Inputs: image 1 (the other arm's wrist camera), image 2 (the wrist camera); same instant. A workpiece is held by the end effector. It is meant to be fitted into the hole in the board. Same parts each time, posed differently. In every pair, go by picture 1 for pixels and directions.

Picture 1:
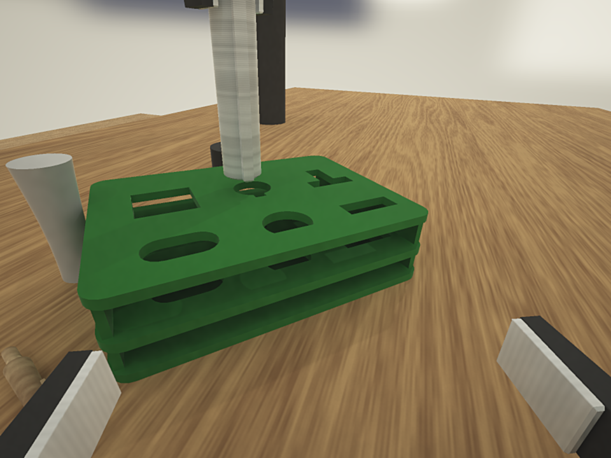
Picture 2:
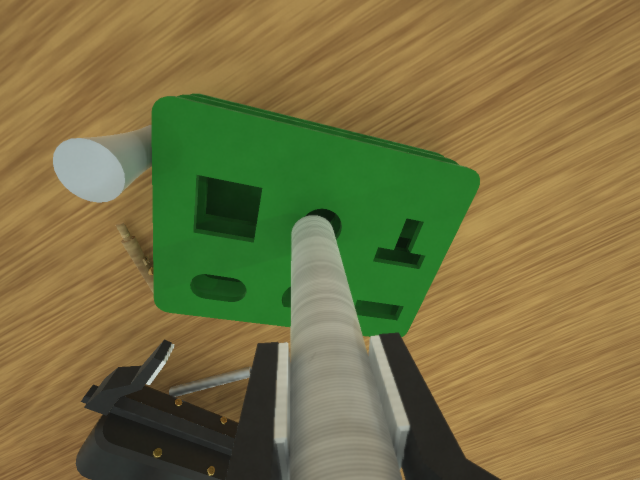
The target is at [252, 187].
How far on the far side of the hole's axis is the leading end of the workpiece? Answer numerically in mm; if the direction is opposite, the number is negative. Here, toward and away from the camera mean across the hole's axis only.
-1.4
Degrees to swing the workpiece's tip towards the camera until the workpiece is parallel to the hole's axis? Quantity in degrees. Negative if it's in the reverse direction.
0
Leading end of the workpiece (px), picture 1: [242, 174]
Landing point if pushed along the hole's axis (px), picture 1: [243, 189]
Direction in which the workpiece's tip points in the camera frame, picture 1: [-0.03, 0.87, 0.48]

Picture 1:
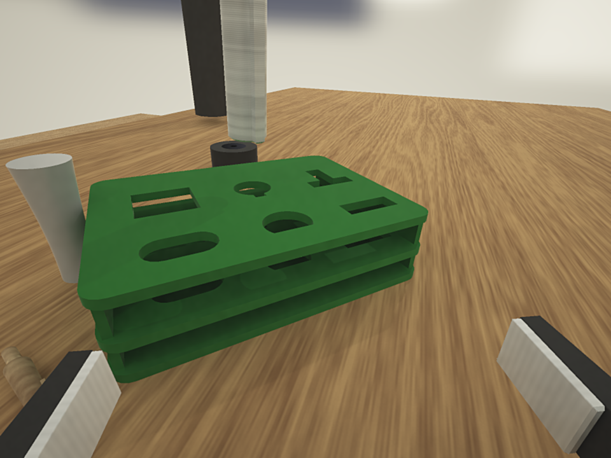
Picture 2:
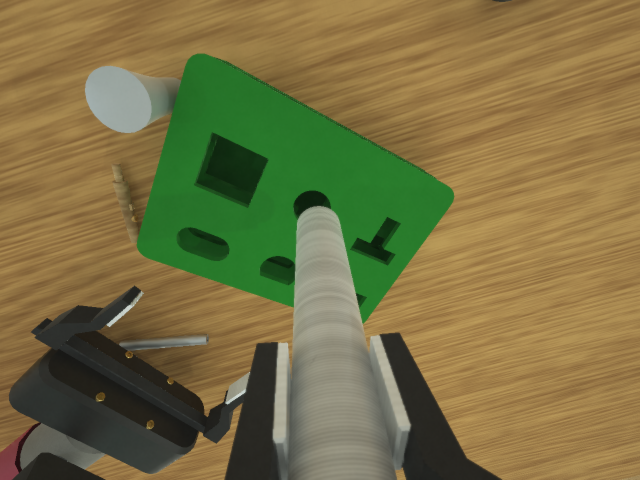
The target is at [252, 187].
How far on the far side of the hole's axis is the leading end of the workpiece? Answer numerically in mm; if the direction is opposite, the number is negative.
2.7
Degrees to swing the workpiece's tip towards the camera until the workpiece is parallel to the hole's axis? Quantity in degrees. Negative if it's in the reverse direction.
4
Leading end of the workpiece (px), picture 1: [247, 137]
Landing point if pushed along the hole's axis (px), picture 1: [250, 185]
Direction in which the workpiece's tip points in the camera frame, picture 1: [-0.07, 0.84, 0.54]

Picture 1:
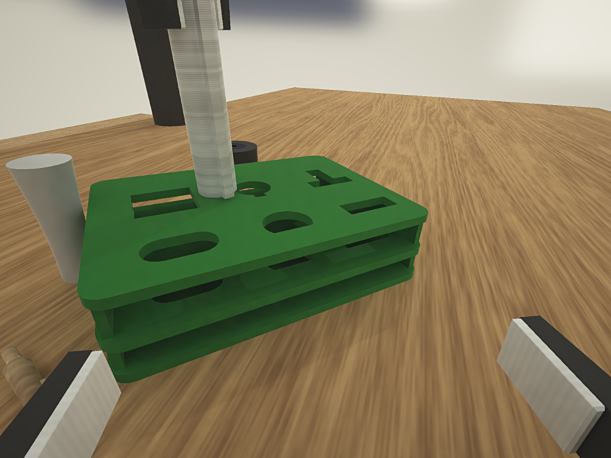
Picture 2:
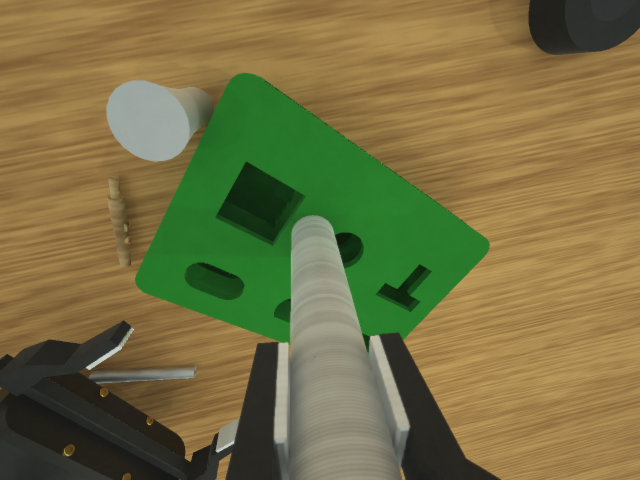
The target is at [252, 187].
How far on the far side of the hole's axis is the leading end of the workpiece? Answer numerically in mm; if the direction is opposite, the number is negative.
-4.2
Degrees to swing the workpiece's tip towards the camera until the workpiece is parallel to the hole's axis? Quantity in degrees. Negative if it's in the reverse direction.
2
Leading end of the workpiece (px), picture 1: [218, 191]
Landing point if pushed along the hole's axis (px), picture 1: [218, 192]
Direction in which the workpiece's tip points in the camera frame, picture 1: [0.00, 0.85, 0.52]

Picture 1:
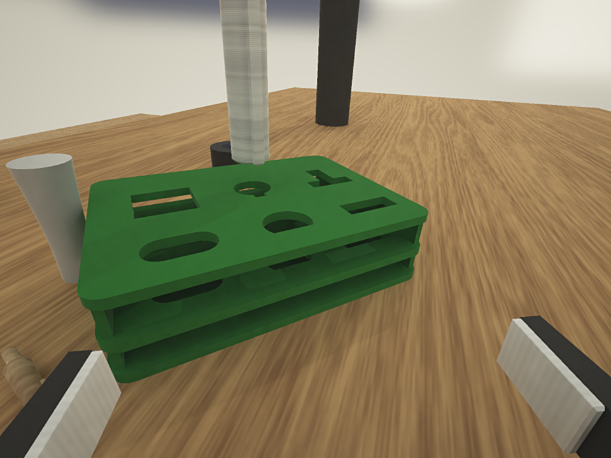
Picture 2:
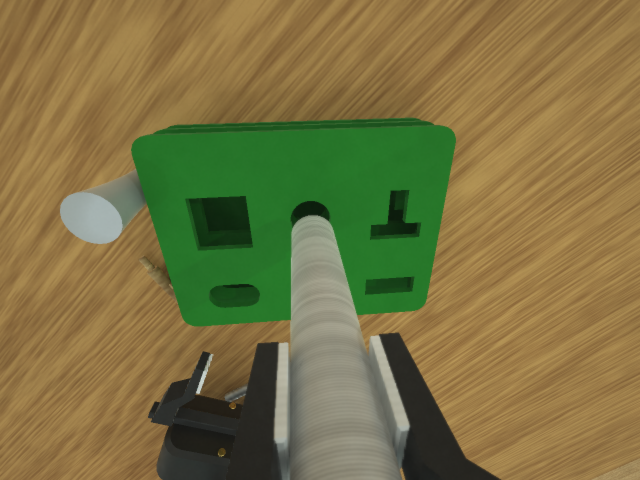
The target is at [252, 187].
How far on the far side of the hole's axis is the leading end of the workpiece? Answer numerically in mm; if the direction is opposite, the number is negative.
0.0
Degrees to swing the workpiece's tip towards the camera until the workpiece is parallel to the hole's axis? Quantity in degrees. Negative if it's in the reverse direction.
0
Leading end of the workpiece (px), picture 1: [250, 159]
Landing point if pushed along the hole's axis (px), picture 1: [252, 187]
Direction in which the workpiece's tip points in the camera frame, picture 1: [-0.03, 0.87, 0.48]

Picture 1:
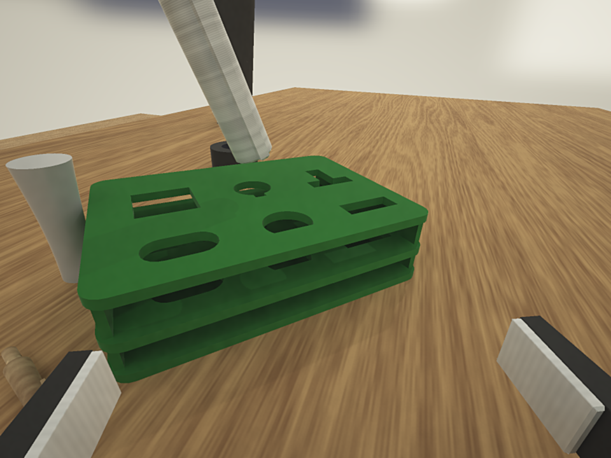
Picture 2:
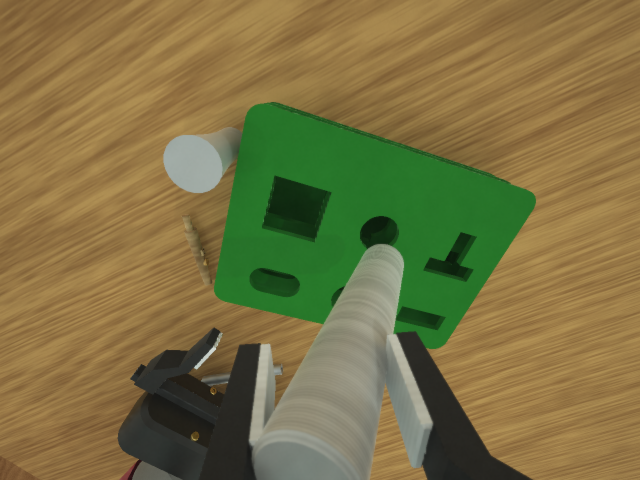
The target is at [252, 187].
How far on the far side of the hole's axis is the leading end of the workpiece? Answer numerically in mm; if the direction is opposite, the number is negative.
-5.2
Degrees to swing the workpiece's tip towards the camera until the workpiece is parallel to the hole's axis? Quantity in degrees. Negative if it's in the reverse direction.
4
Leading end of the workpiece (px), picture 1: [254, 155]
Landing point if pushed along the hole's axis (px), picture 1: [256, 191]
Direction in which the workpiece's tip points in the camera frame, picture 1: [0.31, 0.77, 0.57]
